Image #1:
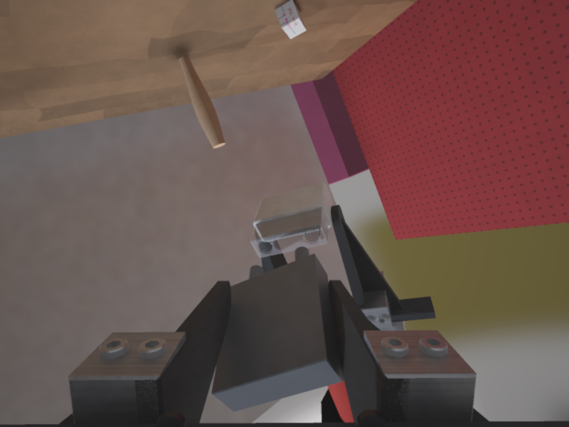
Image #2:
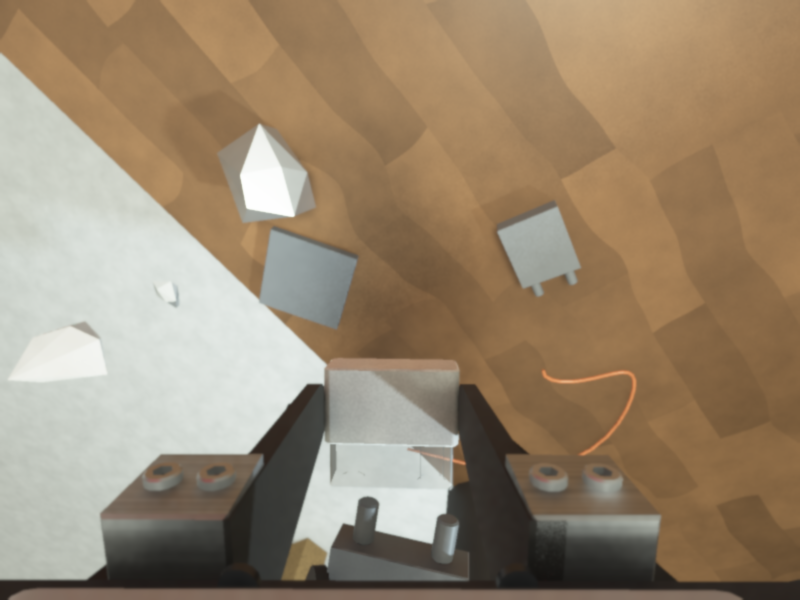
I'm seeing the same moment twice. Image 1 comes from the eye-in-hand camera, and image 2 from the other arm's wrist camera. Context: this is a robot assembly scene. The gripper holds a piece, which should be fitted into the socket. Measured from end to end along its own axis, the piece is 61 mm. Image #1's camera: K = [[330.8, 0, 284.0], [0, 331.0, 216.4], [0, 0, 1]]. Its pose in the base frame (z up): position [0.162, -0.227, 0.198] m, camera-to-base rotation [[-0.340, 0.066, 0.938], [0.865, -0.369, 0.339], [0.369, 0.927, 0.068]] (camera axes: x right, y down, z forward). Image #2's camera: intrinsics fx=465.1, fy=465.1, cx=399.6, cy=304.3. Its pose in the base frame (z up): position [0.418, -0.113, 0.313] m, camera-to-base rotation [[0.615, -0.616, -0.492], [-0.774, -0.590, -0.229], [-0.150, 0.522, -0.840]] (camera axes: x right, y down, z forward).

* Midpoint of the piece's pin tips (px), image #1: x=278, y=260
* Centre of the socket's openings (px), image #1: x=288, y=242
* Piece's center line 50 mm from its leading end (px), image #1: x=276, y=356
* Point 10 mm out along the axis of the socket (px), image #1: x=285, y=256
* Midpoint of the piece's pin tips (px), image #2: x=408, y=509
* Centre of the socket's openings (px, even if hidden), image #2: x=391, y=479
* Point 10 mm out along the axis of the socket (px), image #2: x=391, y=510
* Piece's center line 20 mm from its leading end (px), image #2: x=398, y=571
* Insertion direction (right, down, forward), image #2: [0.01, -1.00, -0.09]
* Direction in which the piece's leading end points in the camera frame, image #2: [0.15, -0.98, -0.09]
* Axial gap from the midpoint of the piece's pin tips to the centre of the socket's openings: 7.7 mm
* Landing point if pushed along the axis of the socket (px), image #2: x=408, y=485
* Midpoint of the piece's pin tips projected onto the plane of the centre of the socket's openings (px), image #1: x=281, y=249
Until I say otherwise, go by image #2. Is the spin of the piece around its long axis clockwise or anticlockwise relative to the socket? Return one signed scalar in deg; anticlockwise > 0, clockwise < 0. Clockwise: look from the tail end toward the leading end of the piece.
6
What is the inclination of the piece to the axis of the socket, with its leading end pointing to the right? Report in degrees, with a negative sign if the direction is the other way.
8
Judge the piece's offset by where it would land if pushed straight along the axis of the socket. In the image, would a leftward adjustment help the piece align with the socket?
Yes
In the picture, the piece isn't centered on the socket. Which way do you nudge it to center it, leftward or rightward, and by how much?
Leftward, 5.0 mm
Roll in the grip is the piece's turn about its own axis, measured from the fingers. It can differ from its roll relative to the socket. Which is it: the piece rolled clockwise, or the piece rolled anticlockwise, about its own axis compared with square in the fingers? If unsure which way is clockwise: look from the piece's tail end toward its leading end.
Anticlockwise
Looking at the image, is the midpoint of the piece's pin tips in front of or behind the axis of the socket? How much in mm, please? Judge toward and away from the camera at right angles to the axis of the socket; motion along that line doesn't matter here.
In front, 3.7 mm
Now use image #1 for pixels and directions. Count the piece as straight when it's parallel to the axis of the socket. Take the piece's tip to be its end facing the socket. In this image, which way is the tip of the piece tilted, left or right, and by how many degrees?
Left, 7 degrees
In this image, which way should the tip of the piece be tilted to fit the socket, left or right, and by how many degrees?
Right, 7 degrees
